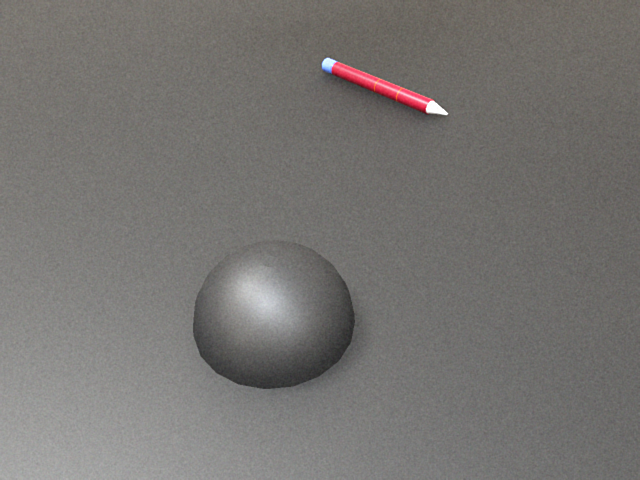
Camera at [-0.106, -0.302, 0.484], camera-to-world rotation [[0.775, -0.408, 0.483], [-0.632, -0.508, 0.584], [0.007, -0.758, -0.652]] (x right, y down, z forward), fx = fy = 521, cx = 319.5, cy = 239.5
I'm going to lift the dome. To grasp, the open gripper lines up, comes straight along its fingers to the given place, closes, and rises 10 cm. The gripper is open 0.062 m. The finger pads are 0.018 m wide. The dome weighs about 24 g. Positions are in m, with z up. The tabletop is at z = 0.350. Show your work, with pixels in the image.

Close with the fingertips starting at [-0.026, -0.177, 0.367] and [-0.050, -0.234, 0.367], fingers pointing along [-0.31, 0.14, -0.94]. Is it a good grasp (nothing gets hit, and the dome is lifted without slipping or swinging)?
Open fingertips: [271, 220] and [318, 355]
Their height above the table: 0.017 m
Way in: clear.
The fingers overlap it by 0.009 m from their tips.
They meet a corner or a slope.
That's too steep for friction to hold.
Answer: No
